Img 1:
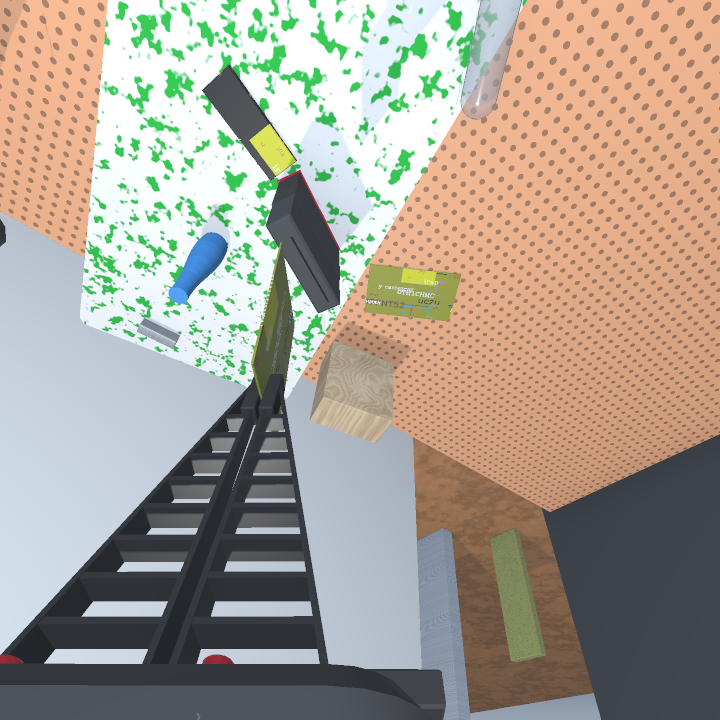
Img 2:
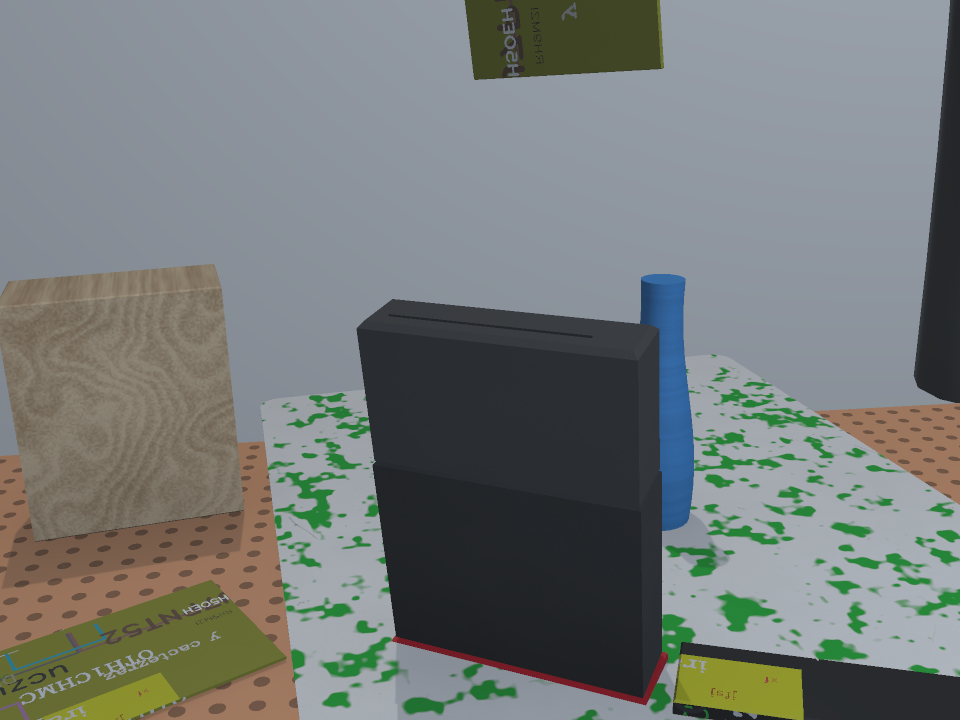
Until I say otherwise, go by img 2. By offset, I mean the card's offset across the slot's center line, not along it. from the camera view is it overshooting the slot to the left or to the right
to the right
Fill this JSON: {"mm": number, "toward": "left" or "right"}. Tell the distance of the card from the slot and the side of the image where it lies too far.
{"mm": 20, "toward": "right"}
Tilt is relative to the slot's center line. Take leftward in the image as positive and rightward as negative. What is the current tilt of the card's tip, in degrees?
-2.7°
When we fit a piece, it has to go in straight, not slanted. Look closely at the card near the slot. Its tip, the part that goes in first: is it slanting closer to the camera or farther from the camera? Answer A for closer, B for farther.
A
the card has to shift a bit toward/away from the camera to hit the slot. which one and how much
away, 9 mm
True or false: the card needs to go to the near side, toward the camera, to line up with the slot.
False
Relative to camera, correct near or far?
Far
